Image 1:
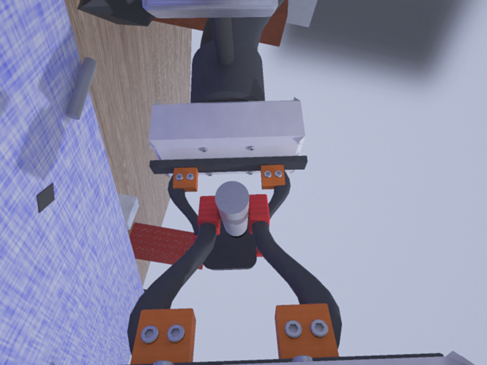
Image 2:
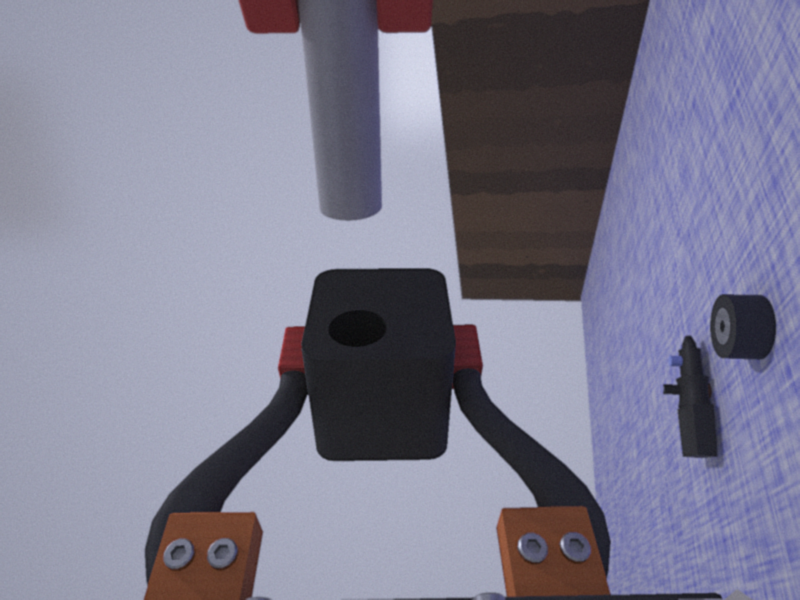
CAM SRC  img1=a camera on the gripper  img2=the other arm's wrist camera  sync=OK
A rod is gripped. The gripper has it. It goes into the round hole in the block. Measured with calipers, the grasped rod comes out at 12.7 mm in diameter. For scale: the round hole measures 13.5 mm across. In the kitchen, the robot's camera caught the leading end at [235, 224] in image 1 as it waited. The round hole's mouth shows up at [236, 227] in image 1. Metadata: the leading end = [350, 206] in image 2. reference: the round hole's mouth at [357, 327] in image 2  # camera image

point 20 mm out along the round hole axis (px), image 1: [235, 222]
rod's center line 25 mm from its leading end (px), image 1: [234, 216]
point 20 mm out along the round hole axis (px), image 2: [353, 252]
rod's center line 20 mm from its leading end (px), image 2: [344, 104]
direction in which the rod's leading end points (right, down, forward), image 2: [0.00, 0.81, 0.59]
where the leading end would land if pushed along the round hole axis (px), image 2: [357, 320]
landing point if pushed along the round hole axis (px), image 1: [236, 232]

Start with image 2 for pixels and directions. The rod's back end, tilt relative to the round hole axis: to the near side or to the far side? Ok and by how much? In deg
0°

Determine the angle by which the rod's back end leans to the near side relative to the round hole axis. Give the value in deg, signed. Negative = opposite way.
0

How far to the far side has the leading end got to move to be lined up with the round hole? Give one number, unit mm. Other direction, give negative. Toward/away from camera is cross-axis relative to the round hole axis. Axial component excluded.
-2.8

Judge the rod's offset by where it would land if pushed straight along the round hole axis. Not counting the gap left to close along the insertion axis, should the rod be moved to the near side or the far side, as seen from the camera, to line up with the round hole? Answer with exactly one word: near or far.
near
